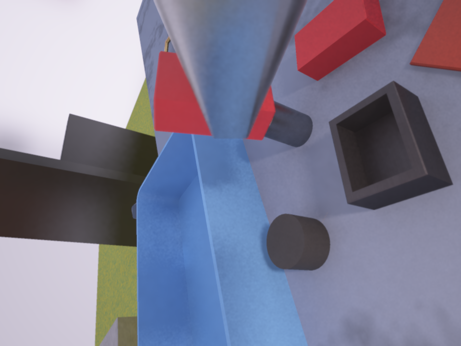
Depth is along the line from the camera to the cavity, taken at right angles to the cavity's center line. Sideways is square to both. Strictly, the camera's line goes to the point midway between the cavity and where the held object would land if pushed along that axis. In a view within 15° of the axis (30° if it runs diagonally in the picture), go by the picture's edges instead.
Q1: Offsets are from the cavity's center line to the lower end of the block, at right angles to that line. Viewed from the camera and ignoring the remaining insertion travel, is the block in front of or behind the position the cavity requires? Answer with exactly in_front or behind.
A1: behind
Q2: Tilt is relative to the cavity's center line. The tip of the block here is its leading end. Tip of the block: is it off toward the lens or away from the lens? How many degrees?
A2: Toward the lens, 16°
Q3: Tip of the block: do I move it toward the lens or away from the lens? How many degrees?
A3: Away from the lens, 16°
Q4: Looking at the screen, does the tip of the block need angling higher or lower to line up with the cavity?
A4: Lower
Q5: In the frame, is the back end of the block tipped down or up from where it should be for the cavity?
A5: down
